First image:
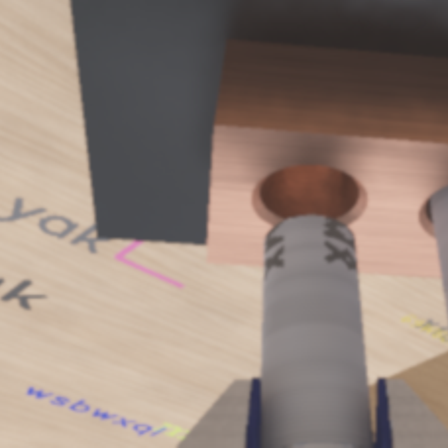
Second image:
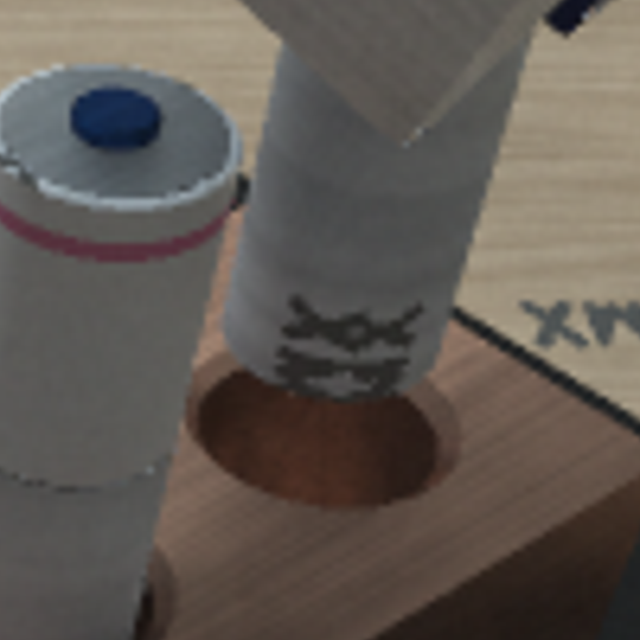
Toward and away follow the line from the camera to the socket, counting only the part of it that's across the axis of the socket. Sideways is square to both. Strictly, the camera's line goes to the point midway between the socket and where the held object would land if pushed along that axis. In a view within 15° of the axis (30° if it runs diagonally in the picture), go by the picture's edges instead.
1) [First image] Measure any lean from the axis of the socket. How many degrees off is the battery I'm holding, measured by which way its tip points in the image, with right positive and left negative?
-2°
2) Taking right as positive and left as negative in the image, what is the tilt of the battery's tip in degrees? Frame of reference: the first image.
-2°
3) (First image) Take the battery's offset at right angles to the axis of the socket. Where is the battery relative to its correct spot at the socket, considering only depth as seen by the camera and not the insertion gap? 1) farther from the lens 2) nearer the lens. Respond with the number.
1
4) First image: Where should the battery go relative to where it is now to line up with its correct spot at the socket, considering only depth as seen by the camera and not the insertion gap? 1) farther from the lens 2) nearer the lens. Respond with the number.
2
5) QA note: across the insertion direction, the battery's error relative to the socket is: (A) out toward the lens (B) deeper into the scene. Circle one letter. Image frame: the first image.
B
